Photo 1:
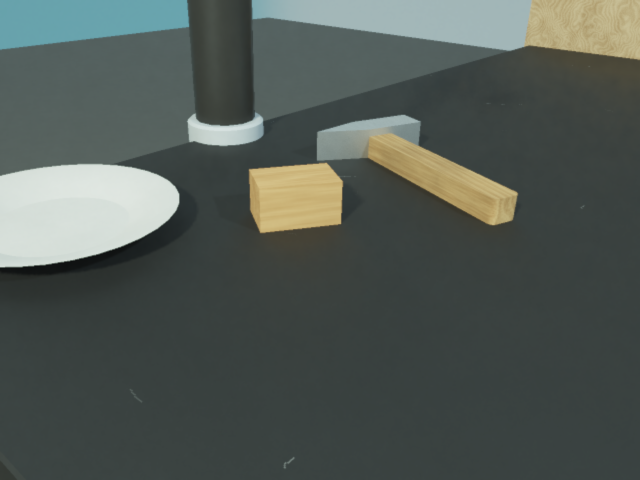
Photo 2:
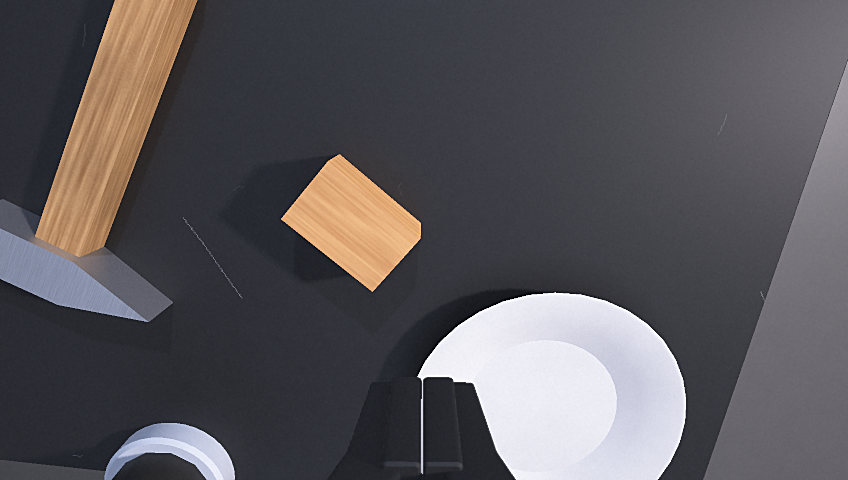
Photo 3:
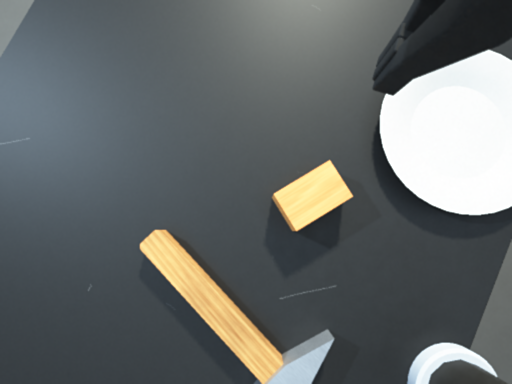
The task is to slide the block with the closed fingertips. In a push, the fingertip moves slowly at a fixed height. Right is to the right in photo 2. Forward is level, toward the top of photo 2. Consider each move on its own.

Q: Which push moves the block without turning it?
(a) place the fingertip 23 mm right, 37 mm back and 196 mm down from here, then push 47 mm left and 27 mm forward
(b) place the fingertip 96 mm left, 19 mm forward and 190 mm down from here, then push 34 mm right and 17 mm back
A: (b)

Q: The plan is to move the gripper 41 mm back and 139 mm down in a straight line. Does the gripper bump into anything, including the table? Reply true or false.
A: false
